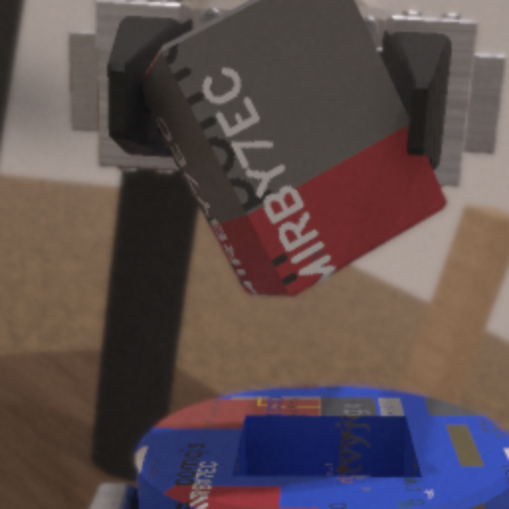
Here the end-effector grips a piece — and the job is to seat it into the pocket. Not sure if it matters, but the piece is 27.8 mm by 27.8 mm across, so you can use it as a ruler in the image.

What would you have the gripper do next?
Swing the piece's rear end 28 degrees right, pivoting on its leading end. Roll it 20 degrees clockwise, as seen from its rear end. Move the piece 2.2 mm left. Then push it straight in.
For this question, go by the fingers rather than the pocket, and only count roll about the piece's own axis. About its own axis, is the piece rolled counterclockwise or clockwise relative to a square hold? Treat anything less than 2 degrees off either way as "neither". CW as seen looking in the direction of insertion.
counterclockwise
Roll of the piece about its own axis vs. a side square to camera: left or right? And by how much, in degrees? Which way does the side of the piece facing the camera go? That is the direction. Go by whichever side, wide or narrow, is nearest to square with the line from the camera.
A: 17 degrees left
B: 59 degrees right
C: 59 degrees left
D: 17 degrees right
D
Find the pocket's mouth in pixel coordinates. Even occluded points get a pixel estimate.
(326, 443)
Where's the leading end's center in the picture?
(341, 254)
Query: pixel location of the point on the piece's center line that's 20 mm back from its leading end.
(282, 137)
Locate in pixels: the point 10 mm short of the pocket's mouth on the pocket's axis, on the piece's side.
(326, 387)
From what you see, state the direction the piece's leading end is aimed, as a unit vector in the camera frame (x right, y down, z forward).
[0.46, 0.84, 0.29]
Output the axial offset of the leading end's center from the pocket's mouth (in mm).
31.9
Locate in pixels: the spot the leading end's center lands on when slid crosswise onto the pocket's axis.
(328, 255)
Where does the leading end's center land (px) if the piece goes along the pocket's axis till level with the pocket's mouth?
(338, 443)
